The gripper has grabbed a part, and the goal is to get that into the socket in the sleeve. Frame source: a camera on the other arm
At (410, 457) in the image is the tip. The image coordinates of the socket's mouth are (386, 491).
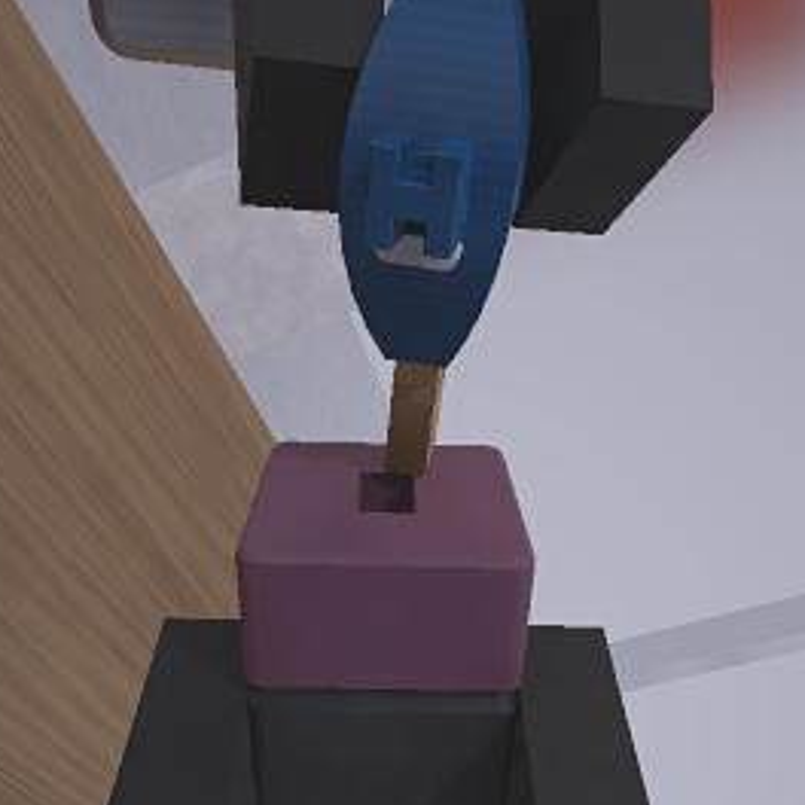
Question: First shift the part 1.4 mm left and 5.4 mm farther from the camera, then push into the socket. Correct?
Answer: No. That move goes the wrong way. Tilt the part's back end 5° left and 4° farther from the camera, pivoting on its tip. Turn it 9° counterclockwise, as seen from its back end. Move the part 1.4 mm left and 5.4 mm closer to the camera. Then guide it straight in.
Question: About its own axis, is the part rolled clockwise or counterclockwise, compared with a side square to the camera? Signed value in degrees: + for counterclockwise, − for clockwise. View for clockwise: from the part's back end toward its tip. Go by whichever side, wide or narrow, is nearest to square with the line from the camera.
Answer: -5
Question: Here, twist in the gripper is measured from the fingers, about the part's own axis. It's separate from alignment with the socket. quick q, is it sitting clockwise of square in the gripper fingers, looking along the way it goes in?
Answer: yes
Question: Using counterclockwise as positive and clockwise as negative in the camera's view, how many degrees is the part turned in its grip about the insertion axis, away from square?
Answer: -20°
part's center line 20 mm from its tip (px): (454, 93)
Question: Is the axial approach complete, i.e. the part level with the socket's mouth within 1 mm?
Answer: yes
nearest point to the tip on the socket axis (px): (387, 485)
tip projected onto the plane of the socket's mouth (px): (410, 463)
